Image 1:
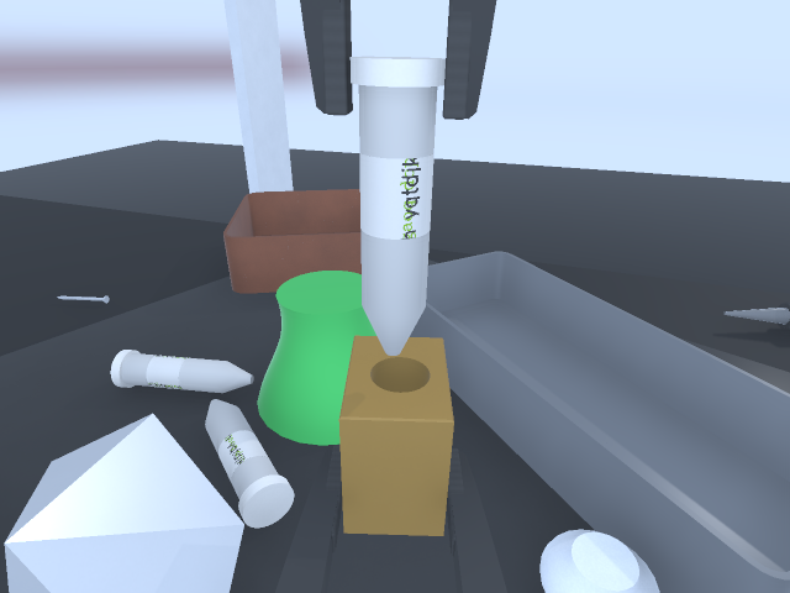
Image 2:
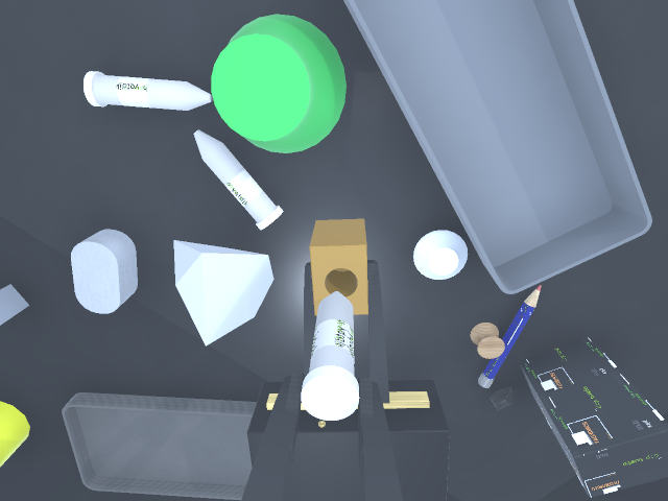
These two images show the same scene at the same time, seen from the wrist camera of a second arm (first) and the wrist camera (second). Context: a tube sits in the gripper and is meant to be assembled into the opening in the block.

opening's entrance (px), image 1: [400, 373]
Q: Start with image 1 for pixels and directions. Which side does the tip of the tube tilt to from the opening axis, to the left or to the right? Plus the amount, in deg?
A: 0 degrees
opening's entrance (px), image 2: [341, 283]
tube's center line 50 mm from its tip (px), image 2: [333, 351]
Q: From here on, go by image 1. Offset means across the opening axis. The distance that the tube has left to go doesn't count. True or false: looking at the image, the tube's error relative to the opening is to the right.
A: False
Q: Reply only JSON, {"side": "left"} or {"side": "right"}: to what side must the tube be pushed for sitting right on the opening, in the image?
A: {"side": "right"}
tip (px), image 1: [392, 351]
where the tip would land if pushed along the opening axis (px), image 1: [392, 378]
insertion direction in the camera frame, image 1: [-0.02, 0.89, 0.45]
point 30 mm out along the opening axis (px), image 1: [402, 286]
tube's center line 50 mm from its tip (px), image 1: [396, 184]
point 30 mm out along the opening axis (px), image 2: [339, 310]
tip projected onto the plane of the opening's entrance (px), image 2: [337, 286]
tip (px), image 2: [336, 294]
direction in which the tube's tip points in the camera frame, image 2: [0.04, -0.39, 0.92]
